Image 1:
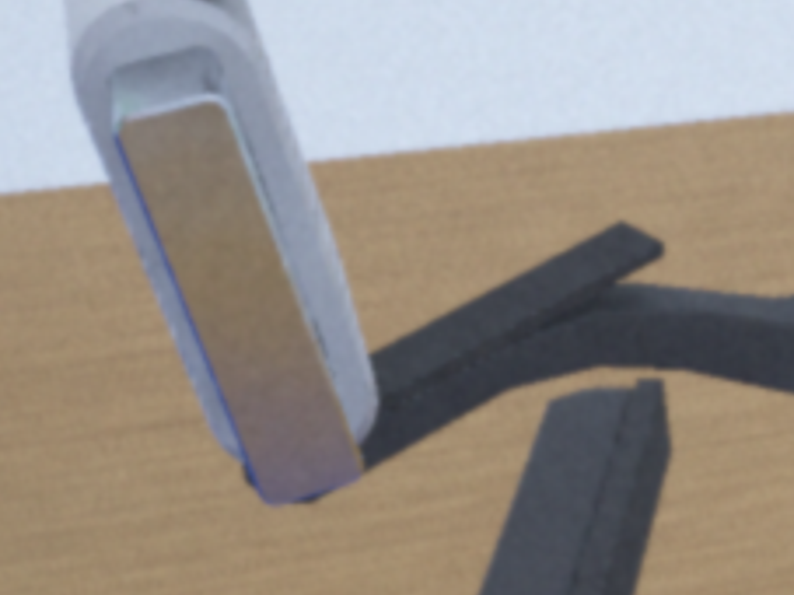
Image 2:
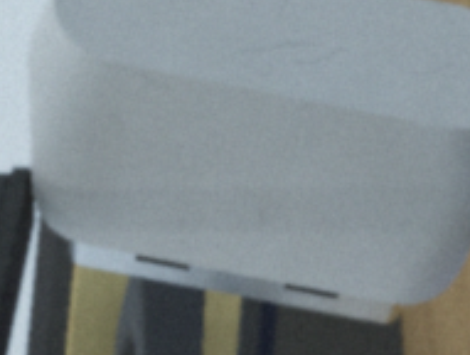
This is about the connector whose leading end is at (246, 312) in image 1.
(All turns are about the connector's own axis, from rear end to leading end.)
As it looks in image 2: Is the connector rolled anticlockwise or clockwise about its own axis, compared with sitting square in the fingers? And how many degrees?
clockwise, 10 deg
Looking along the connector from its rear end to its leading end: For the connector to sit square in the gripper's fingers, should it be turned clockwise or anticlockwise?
anticlockwise
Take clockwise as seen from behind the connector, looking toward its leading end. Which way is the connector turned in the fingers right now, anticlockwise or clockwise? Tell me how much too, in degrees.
clockwise, 10 deg
